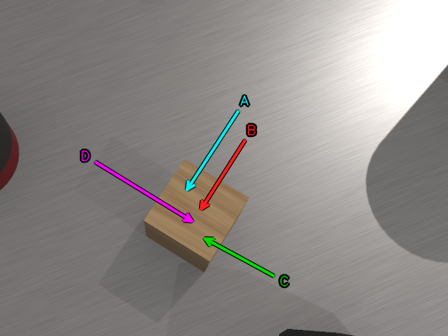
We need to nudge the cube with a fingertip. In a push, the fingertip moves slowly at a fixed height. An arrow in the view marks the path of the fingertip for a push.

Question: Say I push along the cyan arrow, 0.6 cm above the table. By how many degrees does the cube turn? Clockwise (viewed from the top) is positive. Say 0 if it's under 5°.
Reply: -26
